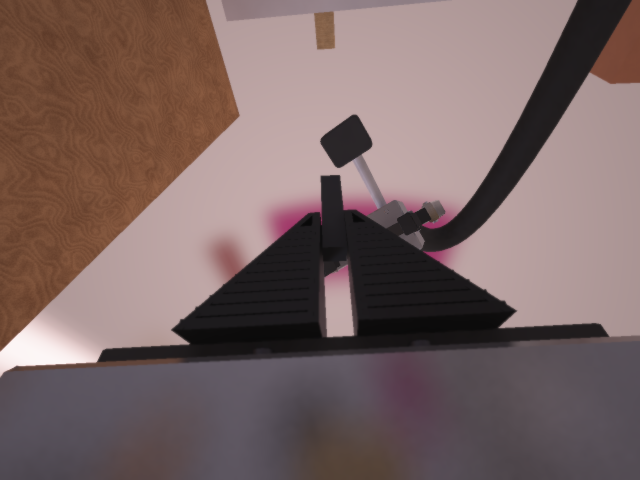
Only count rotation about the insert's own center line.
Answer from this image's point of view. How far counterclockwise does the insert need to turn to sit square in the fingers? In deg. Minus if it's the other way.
4
